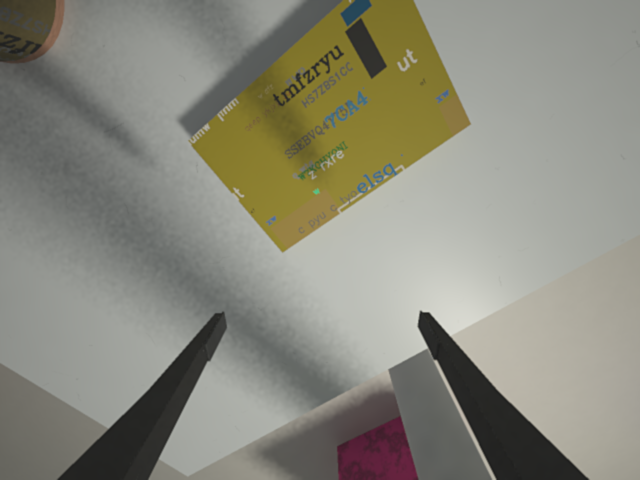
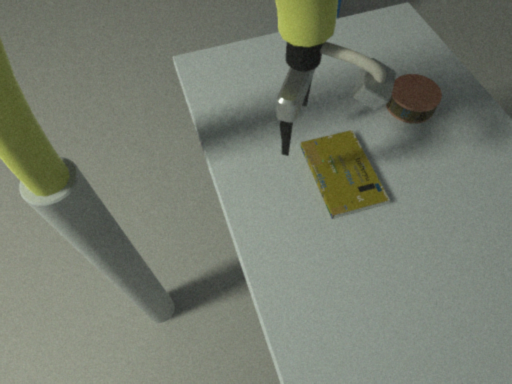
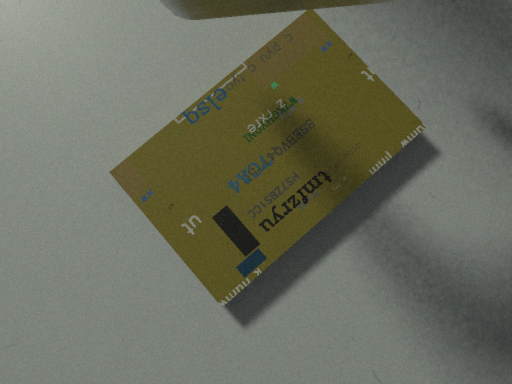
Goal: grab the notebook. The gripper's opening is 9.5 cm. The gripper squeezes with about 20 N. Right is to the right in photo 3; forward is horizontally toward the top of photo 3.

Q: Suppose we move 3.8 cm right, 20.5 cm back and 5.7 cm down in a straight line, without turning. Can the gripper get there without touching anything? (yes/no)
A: yes
